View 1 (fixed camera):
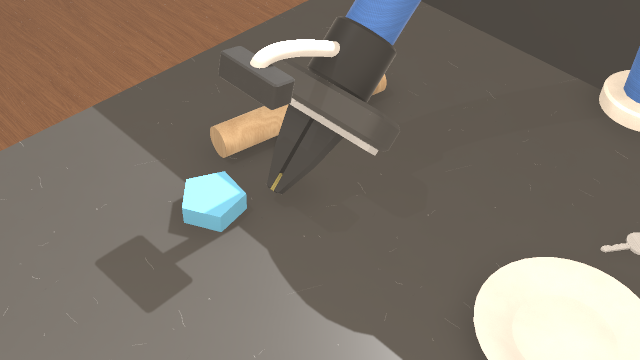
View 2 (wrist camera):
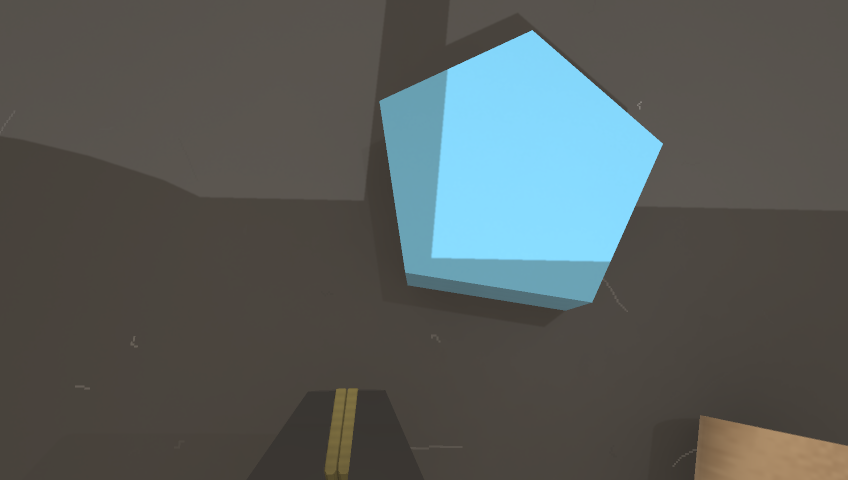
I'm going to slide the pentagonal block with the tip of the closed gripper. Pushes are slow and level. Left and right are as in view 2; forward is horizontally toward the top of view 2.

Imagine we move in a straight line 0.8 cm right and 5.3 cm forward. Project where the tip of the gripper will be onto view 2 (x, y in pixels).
[394, 141]

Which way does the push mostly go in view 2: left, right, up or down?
up

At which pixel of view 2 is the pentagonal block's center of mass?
[506, 180]

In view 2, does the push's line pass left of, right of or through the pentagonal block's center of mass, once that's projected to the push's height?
Left of it

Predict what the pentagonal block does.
It slides, and turns clockwise by about 35° (seen from above).
